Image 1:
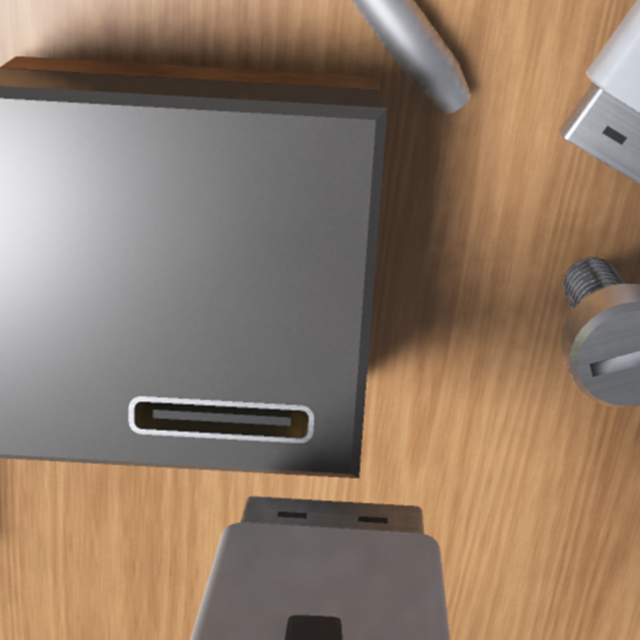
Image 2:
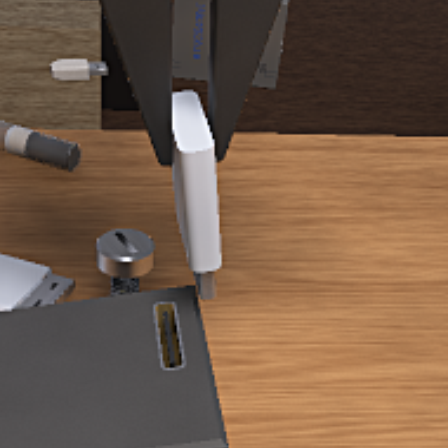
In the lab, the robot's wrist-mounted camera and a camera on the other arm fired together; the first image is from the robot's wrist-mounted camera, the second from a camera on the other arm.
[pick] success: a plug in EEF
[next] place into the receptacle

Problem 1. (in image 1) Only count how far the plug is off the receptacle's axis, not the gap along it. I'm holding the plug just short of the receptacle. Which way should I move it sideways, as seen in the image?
Left.

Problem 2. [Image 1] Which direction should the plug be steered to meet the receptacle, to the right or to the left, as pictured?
It should be steered to the left.

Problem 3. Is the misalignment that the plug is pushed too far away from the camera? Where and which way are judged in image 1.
Yes

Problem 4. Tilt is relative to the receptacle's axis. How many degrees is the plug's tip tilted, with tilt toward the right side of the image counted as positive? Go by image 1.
3°

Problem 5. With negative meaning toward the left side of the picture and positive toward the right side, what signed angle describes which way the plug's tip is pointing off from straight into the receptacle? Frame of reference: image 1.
+3°

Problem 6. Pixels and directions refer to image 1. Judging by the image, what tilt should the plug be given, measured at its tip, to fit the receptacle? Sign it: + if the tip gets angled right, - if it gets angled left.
-3°
